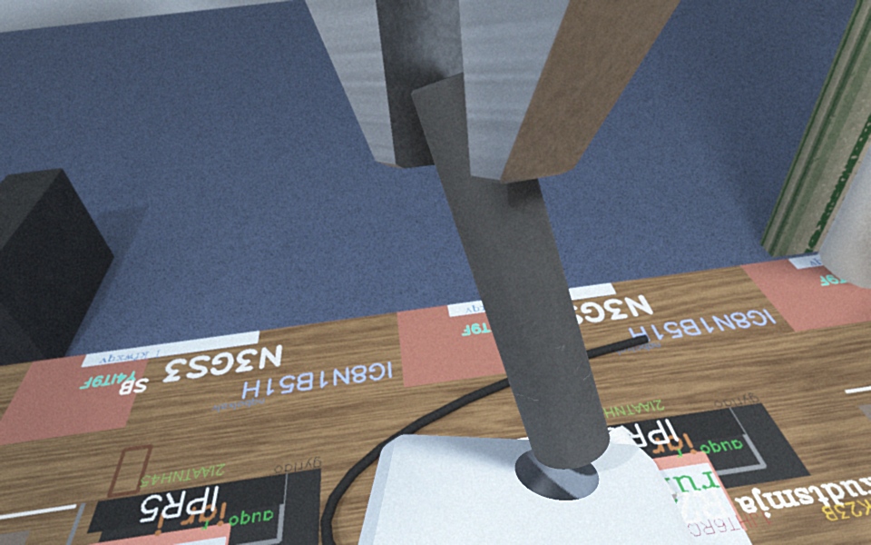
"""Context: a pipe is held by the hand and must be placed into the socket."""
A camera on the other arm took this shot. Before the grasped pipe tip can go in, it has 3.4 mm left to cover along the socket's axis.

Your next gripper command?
Swing the pipe's tail end 18 degrees right and 7 degrees farther from the camera, pivoting on its tip. Shift the pipe 1.5 mm left and 2.8 mm closer to the camera. Then guide it straight in.
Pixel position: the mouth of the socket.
(556, 472)
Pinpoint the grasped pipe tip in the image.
(570, 441)
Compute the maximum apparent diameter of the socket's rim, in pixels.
85
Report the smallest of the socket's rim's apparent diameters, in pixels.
51
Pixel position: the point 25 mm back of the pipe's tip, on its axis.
(521, 285)
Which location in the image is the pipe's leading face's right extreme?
(609, 438)
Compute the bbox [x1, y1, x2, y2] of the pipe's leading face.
[532, 416, 609, 469]
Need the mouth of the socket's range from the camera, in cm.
8.4 cm
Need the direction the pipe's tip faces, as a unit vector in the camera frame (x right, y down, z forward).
[0.32, 0.89, 0.32]
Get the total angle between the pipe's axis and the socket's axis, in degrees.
20
